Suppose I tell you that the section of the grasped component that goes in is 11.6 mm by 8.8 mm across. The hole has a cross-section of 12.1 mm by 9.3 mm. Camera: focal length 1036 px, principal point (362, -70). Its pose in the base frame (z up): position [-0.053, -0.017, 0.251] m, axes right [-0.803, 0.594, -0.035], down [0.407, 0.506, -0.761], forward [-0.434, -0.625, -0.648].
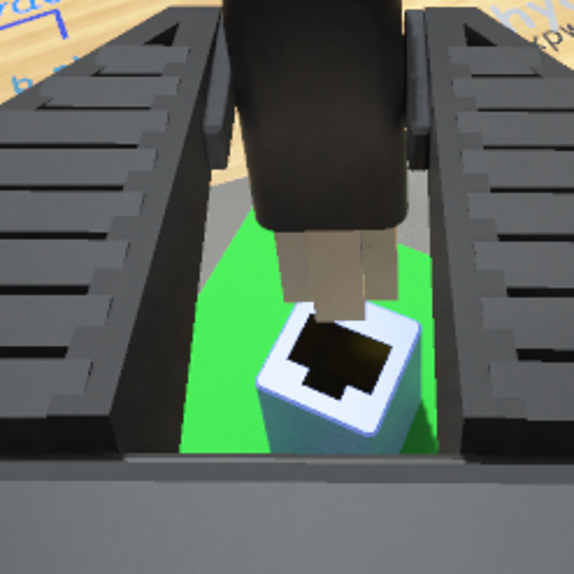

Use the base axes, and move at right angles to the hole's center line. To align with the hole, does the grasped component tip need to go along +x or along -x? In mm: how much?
3 mm -x
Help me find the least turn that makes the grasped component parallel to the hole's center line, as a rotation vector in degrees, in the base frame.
[-4, 2, 0]
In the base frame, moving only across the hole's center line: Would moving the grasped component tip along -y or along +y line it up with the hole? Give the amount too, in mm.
8 mm -y
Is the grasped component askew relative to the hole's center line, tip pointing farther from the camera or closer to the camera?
closer
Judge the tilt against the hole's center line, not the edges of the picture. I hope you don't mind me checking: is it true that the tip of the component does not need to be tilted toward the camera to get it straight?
Yes
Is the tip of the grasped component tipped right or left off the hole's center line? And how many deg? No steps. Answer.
0 degrees
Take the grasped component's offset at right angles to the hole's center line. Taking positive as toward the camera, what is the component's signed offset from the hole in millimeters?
+8 mm
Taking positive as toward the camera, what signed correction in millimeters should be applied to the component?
-8 mm
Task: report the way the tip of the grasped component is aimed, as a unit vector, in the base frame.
[0.04, 0.07, -1.00]
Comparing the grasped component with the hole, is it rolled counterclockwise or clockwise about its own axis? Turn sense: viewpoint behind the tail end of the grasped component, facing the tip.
counterclockwise
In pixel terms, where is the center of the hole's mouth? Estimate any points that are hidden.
(339, 352)
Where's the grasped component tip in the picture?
(342, 275)
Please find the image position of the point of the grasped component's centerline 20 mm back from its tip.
(329, 142)
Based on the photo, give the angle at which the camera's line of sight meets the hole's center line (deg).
28
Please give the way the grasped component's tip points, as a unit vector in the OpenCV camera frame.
[0.05, 0.81, 0.58]
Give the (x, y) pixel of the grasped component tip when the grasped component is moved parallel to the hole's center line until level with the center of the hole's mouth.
(354, 416)
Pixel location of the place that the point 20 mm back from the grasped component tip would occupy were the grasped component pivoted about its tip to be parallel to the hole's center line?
(332, 155)
